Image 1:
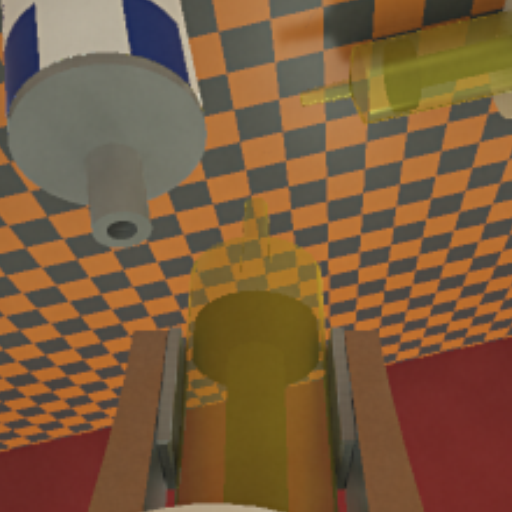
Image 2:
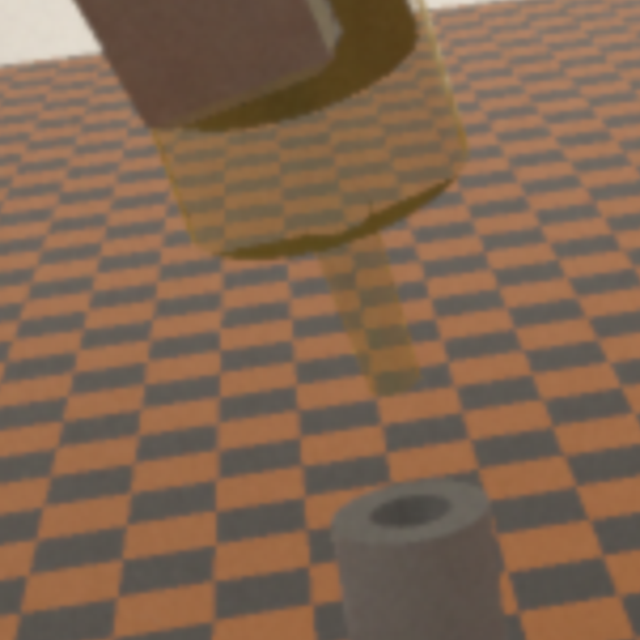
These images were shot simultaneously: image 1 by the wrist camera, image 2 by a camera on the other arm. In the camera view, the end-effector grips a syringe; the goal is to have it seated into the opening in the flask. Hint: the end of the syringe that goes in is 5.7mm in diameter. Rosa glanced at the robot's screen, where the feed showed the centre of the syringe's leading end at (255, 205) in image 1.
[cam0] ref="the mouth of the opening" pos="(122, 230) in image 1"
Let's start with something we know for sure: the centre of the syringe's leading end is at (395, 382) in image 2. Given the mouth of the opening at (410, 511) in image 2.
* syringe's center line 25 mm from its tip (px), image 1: (255, 306)
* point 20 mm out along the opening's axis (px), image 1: (133, 317)
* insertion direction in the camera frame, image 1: [-0.19, -0.89, 0.42]
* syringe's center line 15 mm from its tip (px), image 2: (344, 230)
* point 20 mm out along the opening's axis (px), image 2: (374, 253)
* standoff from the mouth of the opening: 1.0 mm
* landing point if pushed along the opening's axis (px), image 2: (396, 393)
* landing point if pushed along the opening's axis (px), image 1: (255, 201)

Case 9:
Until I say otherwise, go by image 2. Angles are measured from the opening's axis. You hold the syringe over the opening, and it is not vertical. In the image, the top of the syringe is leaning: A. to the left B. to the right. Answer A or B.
A

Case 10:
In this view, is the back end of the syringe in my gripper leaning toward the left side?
Yes

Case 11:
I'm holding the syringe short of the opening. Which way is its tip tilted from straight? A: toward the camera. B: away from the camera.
B

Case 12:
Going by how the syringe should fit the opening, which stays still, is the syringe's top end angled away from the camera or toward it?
The top end is angled 10 degrees toward the camera.

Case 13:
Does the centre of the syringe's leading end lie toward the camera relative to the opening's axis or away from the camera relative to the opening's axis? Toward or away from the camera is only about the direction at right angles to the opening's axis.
away

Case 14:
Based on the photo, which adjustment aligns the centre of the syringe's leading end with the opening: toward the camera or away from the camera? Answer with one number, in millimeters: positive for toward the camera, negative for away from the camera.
27.2

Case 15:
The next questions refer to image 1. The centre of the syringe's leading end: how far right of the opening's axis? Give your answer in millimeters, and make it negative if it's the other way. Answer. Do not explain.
27.1

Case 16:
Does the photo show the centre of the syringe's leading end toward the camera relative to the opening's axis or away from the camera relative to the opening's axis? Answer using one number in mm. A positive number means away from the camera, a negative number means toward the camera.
-1.9

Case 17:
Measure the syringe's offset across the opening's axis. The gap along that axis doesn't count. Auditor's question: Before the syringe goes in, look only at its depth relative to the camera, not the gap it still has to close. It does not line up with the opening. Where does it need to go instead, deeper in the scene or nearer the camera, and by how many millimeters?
Deeper in the scene, 1.9 mm
